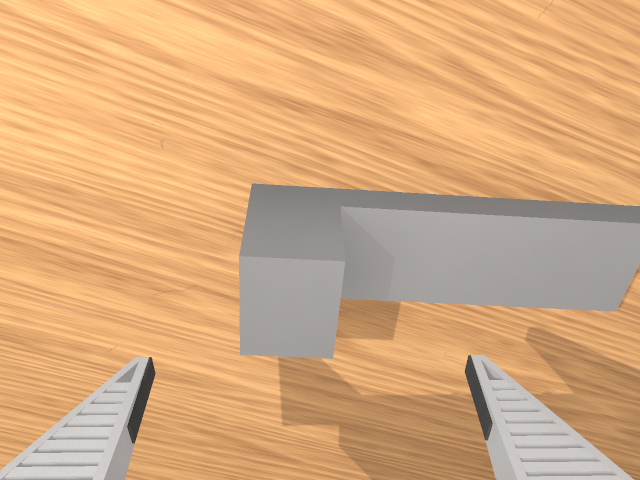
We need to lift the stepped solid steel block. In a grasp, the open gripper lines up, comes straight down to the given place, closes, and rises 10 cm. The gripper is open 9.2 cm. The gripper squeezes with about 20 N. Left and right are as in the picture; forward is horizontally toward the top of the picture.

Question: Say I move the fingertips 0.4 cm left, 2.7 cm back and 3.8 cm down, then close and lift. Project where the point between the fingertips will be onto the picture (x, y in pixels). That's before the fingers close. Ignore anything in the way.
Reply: [300, 338]

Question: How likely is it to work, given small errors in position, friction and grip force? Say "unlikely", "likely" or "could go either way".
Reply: unlikely
